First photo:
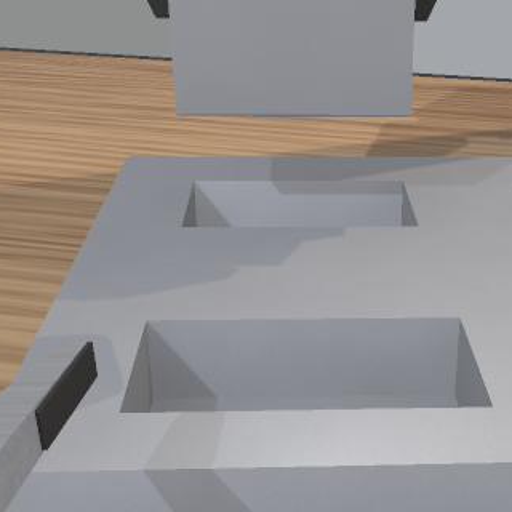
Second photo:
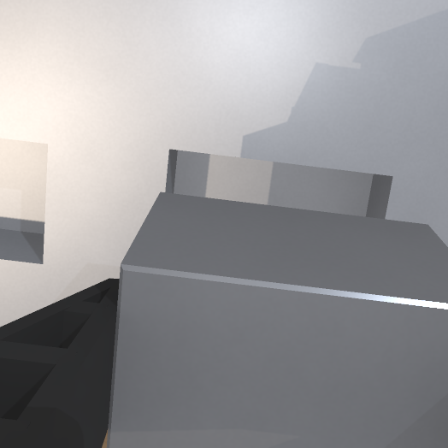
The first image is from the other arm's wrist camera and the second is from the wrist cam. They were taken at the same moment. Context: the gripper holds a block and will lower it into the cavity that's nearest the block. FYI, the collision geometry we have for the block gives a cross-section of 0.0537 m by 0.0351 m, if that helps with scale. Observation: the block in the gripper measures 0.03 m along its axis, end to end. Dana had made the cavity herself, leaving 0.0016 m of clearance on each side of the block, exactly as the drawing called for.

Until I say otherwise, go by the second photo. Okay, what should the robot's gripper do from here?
Move the block 1.3 mm to the left. Then guide it straight in.
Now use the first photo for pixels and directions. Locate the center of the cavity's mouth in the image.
[300, 202]
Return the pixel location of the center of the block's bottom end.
[293, 100]
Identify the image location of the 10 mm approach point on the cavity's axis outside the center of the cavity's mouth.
[299, 164]
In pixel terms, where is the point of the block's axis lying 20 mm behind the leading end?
[292, 14]
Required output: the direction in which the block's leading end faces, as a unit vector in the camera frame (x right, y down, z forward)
[-0.02, 0.89, 0.46]
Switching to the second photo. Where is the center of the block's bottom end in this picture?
[282, 286]
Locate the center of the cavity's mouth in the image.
[271, 233]
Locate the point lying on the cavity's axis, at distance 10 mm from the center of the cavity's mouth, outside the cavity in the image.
[272, 250]
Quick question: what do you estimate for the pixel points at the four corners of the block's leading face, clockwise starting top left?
[163, 193], [423, 225], [393, 373], [149, 343]
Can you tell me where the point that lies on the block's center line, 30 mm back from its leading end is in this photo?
[294, 396]
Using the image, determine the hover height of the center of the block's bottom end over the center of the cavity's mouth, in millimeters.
25.8 mm
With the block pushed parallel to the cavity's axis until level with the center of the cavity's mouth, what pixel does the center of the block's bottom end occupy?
[276, 233]
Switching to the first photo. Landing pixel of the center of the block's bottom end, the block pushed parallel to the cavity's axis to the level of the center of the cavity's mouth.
[294, 202]
